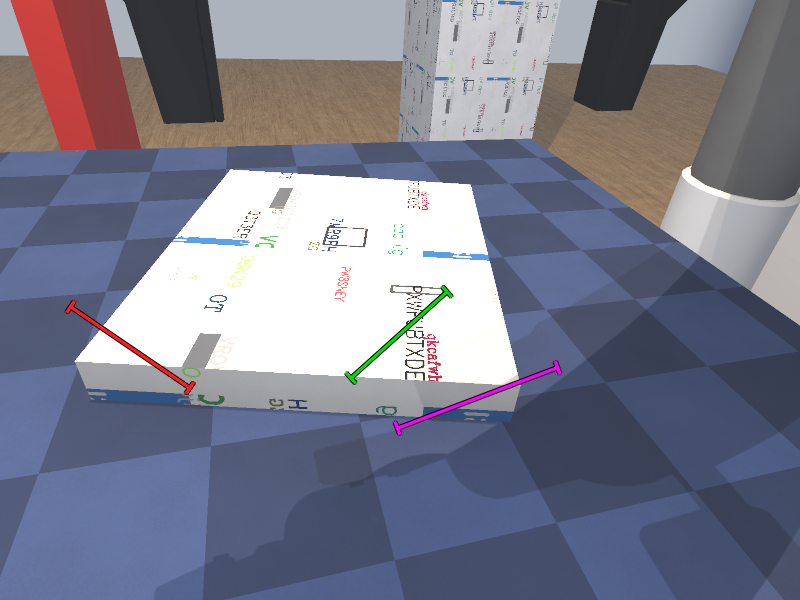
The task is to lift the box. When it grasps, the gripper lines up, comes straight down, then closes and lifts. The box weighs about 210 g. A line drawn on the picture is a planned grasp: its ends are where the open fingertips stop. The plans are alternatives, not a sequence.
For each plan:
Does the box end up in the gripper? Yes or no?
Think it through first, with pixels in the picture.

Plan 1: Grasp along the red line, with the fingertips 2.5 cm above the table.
Open fingertips: (70, 306) and (189, 387)
Way in: clear.
Between the pads: nothing. They close 0.3 cm short of it.
Answer: No

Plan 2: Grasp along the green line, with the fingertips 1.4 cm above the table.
Open fingertips: (350, 378) and (447, 291)
Way in: a finger hits the box at (357, 371).
Answer: No
